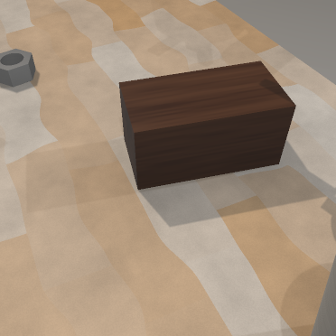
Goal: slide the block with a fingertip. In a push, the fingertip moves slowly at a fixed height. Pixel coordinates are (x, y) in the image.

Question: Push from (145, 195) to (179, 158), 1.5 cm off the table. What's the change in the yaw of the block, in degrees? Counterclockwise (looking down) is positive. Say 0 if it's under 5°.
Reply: -15
